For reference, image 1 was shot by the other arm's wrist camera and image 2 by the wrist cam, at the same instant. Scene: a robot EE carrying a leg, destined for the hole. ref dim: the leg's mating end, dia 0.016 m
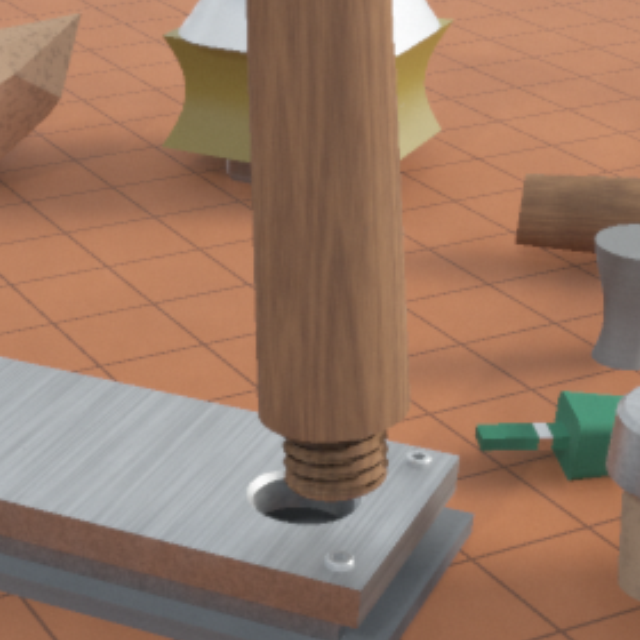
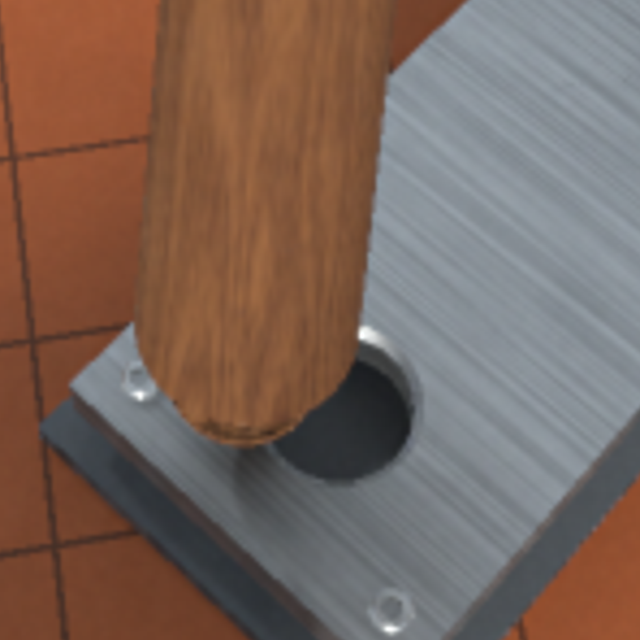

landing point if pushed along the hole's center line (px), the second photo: [241, 410]
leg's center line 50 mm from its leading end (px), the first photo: [324, 144]
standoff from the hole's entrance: 8 mm
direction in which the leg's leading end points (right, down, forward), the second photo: [-0.07, 0.65, 0.76]
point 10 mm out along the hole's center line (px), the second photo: [342, 366]
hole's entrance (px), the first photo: [303, 495]
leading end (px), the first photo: [336, 478]
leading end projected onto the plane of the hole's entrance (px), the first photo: [332, 526]
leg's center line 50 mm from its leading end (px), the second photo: [269, 94]
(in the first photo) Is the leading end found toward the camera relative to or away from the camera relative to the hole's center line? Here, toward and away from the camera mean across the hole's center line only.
toward
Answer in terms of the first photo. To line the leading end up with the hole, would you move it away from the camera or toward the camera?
away
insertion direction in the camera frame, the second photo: [-0.03, 0.57, 0.82]
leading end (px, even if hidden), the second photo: [241, 379]
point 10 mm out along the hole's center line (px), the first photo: [307, 439]
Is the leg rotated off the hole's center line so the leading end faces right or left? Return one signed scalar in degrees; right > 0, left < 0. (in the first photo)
6
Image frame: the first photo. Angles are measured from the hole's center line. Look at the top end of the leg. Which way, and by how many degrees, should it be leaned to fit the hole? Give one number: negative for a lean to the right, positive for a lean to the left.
-6°
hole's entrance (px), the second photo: [338, 403]
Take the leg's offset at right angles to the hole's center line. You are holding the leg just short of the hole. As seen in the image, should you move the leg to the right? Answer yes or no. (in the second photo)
Yes
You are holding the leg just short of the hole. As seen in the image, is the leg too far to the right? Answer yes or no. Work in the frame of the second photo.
No
